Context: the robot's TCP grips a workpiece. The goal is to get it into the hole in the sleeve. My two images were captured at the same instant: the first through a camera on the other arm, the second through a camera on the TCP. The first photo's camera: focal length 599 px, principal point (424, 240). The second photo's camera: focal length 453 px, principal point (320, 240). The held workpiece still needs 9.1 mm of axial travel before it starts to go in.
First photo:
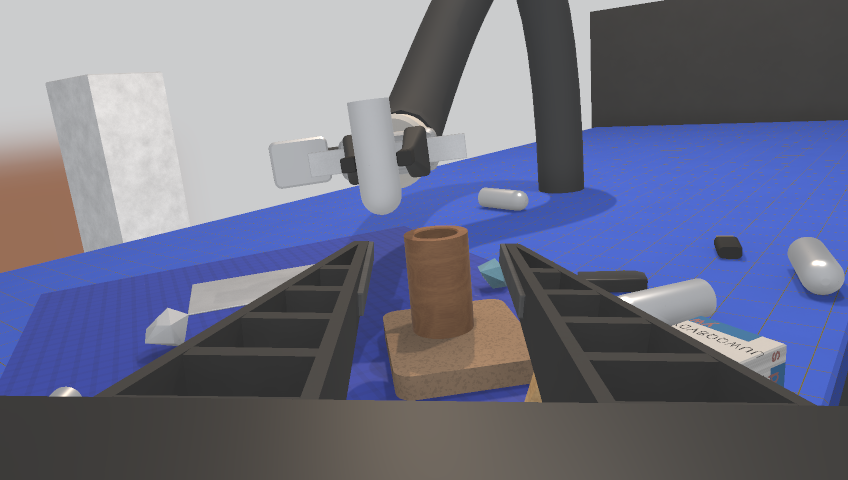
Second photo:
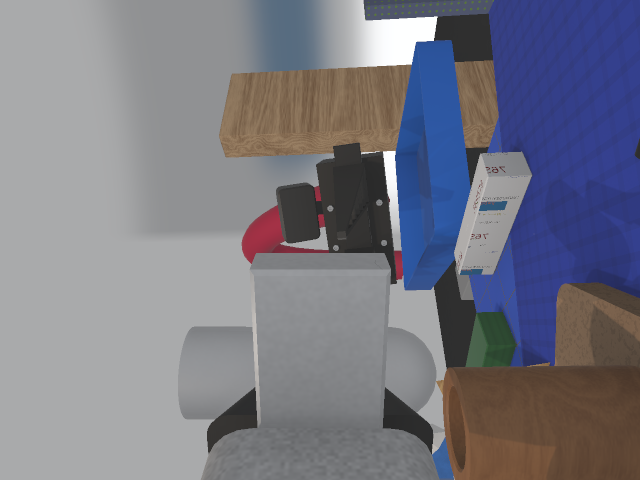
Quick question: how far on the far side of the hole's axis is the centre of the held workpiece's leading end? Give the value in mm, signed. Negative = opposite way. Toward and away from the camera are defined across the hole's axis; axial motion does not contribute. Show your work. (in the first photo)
The first photo: tip at (384, 214), hole at (435, 232)
The second photo: tip at (434, 371), hole at (454, 426)
Let g be the gap along the axis, d the offset away from the first photo's camera, and s the offset to the right in the first photo
s ≈ -25.7 mm
In the first photo it looks 12.1 mm out along the axis: 0.97 g + 0.23 d + 0.01 s = 12.1
In the second photo it looks -12.3 mm across the axis (down is positive): 0.58 d + 0.82 s = -12.3
Solving: g = 9.2 mm, d = 15.1 mm
Answer: 15.1
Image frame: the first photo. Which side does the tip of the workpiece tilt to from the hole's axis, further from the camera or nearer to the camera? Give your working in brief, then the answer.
If it were straight, the workpiece would be seen about 79° from end-on
It's seen about 82° from end-on
Its back end leans 82 - 79 = 3° further from the camera, so its tip points nearer to the camera
Answer: Nearer
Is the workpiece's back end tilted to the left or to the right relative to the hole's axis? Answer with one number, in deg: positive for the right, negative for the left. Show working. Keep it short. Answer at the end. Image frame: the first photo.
Tip at (384, 214)
50 mm back along its center line: (370, 118)
If it were straight, that would be at (374, 118)
The difference has a component of 4.1 px to the left
At about 1.96 px/mm, that's 4.1 / 1.96 = 2.1 mm
Its back end leans asin(2.1 / 50) = 2° that way, so its tip points to the right
Answer: -2
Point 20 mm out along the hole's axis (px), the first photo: (432, 194)
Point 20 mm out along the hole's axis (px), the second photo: (385, 426)
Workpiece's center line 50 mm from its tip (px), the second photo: (229, 371)
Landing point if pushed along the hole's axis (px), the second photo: (472, 371)
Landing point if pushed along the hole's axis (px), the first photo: (385, 230)
